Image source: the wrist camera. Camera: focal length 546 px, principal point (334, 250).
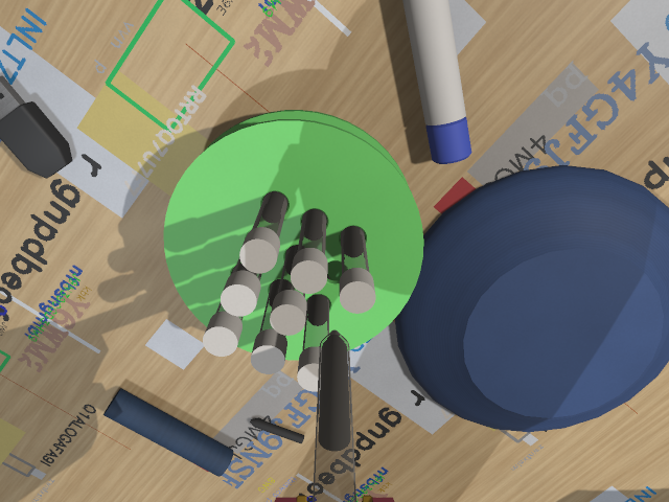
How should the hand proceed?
It's lined up and straight, so push it straight in.
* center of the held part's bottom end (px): (334, 333)
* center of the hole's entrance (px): (335, 272)
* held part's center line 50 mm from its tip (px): (334, 464)
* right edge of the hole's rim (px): (347, 272)
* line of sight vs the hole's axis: 26 degrees
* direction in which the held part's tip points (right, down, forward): [0.00, -0.39, 0.92]
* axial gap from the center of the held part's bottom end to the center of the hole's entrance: 39.2 mm
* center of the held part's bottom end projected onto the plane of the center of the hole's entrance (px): (334, 273)
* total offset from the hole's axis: 0.4 mm
